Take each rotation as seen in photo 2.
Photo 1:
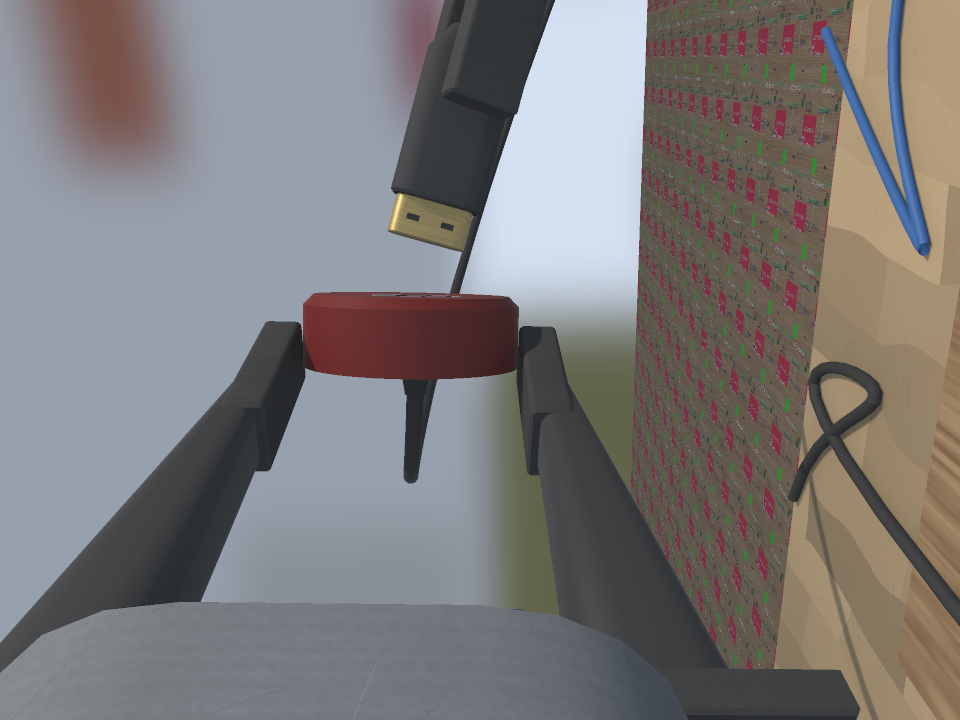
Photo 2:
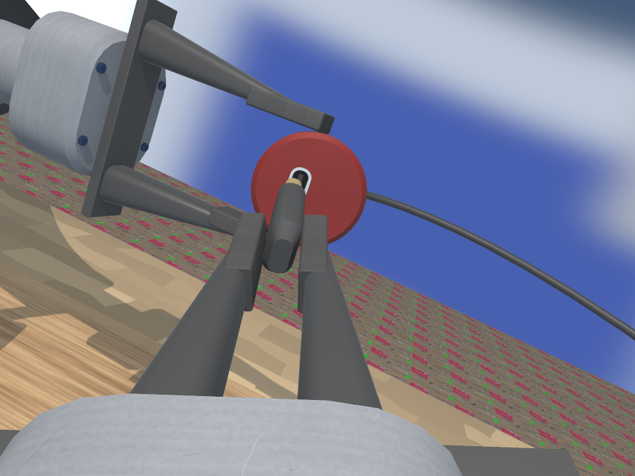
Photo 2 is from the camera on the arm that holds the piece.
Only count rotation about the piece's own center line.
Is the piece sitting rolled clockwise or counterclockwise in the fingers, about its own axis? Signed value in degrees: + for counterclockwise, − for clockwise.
-15
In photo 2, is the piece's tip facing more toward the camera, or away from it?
Away
